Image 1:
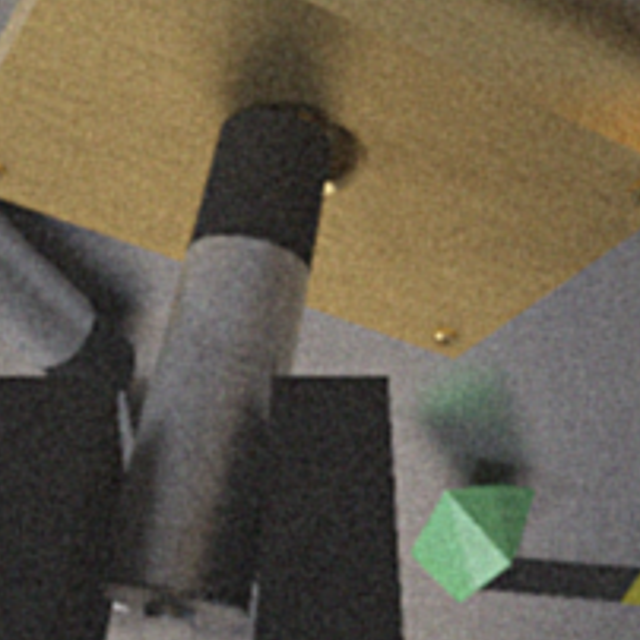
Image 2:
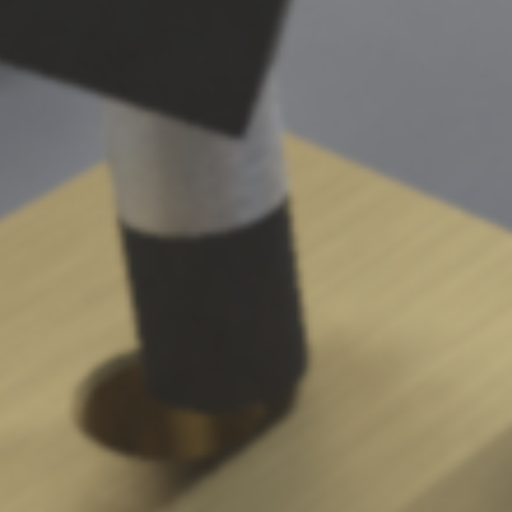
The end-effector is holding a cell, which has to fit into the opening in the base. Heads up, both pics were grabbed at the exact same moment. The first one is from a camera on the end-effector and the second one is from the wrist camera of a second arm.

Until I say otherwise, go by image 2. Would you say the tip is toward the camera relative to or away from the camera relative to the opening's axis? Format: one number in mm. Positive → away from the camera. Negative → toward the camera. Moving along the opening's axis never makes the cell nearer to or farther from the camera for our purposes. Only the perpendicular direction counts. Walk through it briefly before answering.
Image 2: tip at [227, 373], opening at [169, 400]
Image 1: tip at [276, 139], opening at [303, 155]
Let g be the gap along the axis, d the offset away from image 2's camera, and s the offset to the right in image 2
s ≈ 5.1 mm
In image 2 it looks 1.9 mm out along the axis: 0.8 g + 0.6 d - 0.01 s = 1.9
In image 1 it looks -3.5 mm across the axis (right is positive): -0.94 d - 0.35 s = -3.5
Solving: g = 1.1 mm, d = 1.8 mm
So: 1.8

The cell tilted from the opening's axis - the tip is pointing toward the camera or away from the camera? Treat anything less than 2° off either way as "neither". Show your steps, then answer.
If it were straight, the cell would be seen about 54° from end-on
It's seen about 61° from end-on
Its rear end leans 61 - 54 = 7° away from the camera, so its tip points toward the camera
So: Toward

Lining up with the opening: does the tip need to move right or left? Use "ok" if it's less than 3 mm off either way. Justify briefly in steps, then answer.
Tip at [227, 373], opening at [169, 400]
Gap along the axis ≈ 1.1 mm
Pushed straight in, it lands at [228, 383]
Its miss has a component of 59.9 px right
Scale that way ≈ 11.84 px/mm
Offset = 59.9 / 11.84 = 5.1 mm
So: Left
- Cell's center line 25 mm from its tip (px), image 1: [232, 337]
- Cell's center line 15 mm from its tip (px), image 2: [204, 216]
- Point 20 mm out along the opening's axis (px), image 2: [154, 200]
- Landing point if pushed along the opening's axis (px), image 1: [277, 133]

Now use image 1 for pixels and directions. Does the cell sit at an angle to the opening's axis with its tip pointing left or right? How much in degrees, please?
Right, 5°
